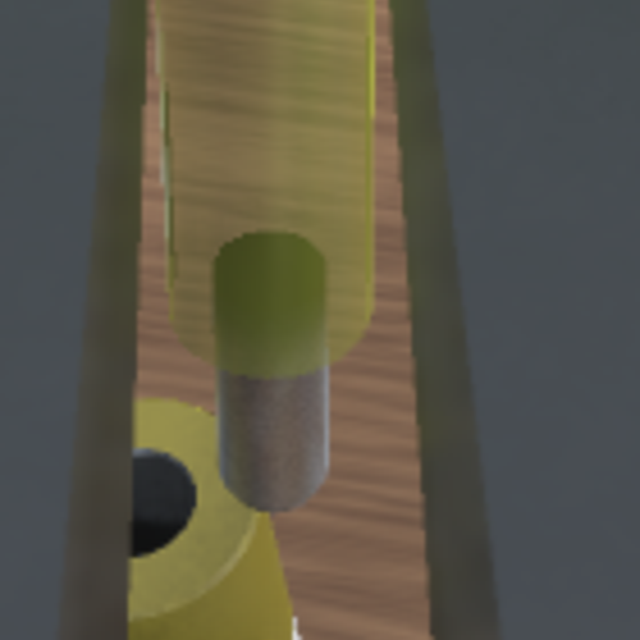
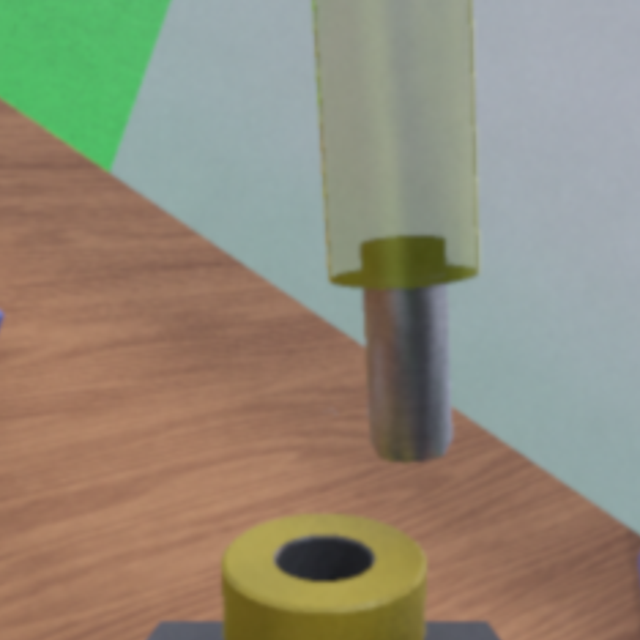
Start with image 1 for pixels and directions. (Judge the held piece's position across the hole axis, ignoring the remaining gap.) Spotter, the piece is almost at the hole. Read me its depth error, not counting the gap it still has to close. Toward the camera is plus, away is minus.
+6.1 mm

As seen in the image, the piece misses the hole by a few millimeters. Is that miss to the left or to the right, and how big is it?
To the right, 9.9 mm

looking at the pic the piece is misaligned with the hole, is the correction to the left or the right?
to the left

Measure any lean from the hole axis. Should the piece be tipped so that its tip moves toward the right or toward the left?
Its tip should move toward the right.

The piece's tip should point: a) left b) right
b

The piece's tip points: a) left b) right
a

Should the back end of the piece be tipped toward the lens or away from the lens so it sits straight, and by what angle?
Toward the lens, 6°

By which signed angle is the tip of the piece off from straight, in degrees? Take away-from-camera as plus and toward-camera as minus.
-6°

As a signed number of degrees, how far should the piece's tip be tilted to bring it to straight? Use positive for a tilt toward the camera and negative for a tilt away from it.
-6°
